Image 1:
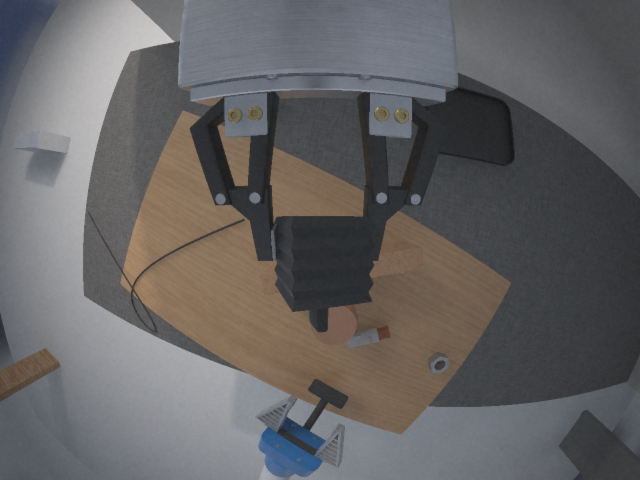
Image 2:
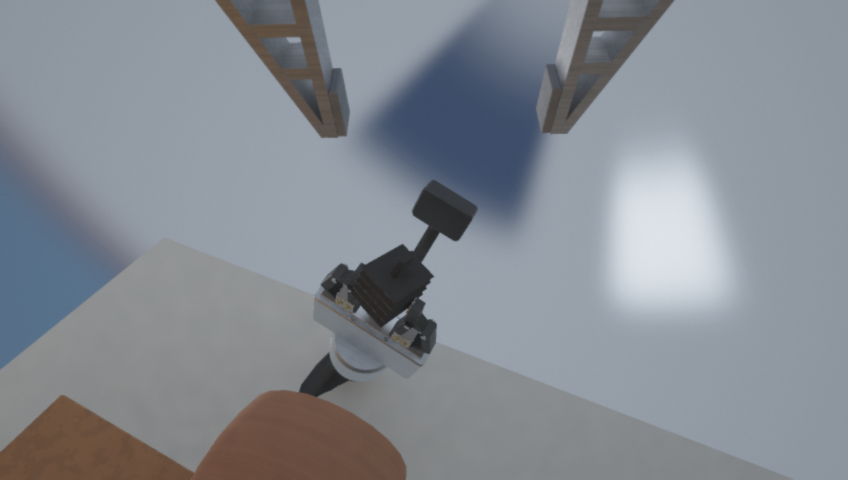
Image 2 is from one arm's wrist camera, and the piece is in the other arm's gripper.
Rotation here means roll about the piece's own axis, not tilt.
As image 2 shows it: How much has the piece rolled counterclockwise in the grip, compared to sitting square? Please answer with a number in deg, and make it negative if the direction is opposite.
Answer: -18
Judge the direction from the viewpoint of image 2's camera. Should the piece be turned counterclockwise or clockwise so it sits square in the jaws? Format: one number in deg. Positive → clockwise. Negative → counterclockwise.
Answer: -18
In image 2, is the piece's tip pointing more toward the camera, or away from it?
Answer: Toward
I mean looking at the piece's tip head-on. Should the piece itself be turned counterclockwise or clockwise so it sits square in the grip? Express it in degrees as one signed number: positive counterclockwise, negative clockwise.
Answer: +18
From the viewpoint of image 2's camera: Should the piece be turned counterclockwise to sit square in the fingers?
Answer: Yes
